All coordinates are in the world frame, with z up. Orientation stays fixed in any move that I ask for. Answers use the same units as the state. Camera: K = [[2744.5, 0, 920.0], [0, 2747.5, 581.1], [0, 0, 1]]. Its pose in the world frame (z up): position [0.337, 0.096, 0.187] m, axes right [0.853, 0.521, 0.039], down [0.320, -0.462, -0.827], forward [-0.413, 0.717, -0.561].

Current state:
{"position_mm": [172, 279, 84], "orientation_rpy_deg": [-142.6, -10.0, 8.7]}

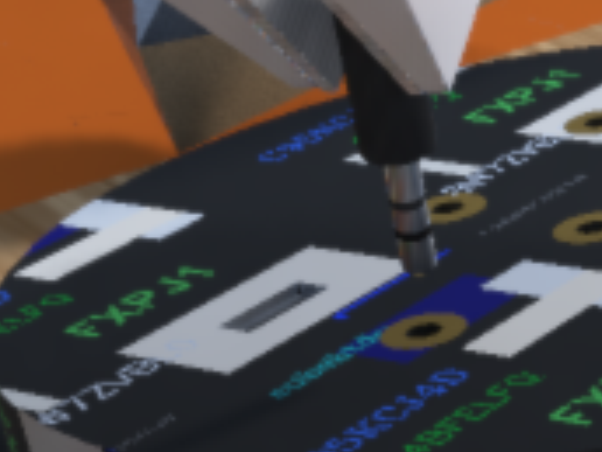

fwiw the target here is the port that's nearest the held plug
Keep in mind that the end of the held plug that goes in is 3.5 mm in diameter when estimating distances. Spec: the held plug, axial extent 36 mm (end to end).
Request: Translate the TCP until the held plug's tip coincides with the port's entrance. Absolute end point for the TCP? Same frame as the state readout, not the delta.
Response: [171, 280, 76]

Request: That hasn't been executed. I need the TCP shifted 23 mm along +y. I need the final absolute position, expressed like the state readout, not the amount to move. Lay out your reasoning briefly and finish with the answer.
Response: Now at [172, 279, 84]
Move by [0, 23, 0]
x: 172 + 0 = 172
y: 279 + 23 = 302
z: 84 + 0 = 84
Answer: [172, 302, 84]
